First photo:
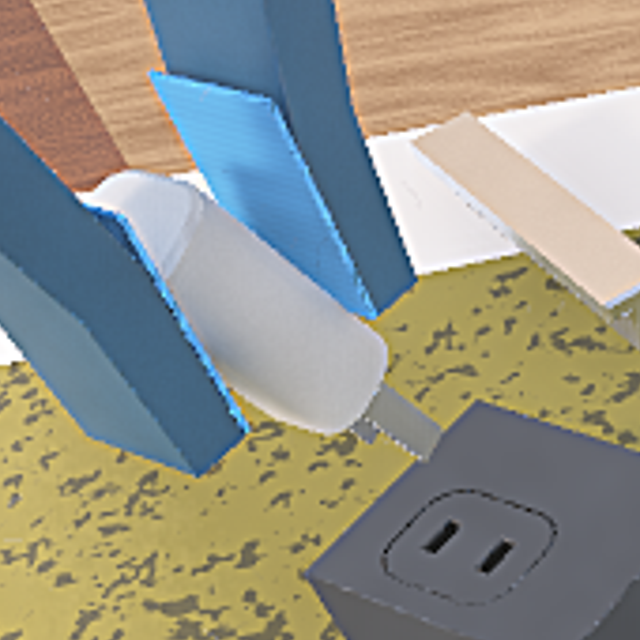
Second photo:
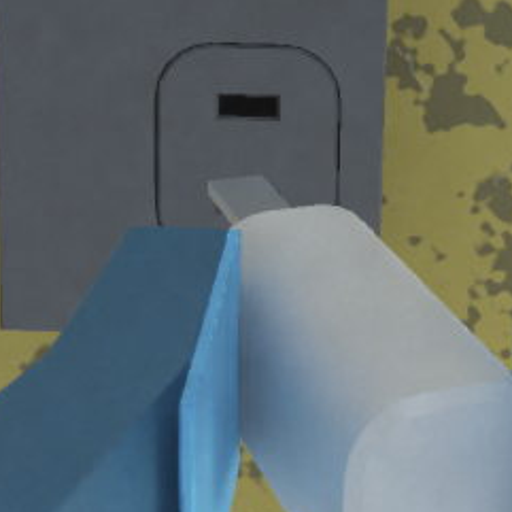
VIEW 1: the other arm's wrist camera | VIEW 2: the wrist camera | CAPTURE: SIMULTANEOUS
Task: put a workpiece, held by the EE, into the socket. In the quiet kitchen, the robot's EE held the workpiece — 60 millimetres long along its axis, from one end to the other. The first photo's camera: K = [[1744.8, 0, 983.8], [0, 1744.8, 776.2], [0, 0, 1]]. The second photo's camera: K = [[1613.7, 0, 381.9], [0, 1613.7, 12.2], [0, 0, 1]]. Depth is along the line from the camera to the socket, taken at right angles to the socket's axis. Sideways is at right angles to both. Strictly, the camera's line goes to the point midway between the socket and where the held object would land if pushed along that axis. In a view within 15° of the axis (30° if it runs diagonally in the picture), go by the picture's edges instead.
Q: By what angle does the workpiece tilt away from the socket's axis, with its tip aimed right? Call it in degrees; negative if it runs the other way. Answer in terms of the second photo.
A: -22

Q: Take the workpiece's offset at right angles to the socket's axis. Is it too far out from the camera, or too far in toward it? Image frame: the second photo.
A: Too far out from the camera, 1.2 mm.

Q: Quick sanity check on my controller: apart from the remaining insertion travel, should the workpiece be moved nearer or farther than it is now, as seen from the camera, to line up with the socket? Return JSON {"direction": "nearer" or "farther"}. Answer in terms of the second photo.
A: {"direction": "nearer"}

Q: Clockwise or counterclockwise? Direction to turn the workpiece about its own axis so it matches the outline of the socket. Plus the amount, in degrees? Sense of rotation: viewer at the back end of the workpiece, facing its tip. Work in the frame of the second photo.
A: 0 degrees
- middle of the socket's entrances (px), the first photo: (469, 545)
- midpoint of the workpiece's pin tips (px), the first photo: (406, 437)
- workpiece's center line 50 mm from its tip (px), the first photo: (181, 268)
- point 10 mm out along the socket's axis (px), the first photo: (448, 505)
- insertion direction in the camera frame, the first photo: [0.13, 0.60, 0.79]
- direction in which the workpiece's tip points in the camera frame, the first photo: [0.34, 0.30, 0.89]
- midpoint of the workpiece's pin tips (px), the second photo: (233, 235)
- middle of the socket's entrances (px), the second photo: (247, 154)
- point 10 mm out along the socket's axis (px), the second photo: (241, 180)
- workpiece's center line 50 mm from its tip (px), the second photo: (404, 457)
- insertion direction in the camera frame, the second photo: [-0.01, -0.22, 0.97]
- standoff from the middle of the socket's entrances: 25.5 mm
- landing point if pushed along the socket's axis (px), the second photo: (249, 164)
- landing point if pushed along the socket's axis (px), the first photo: (462, 545)
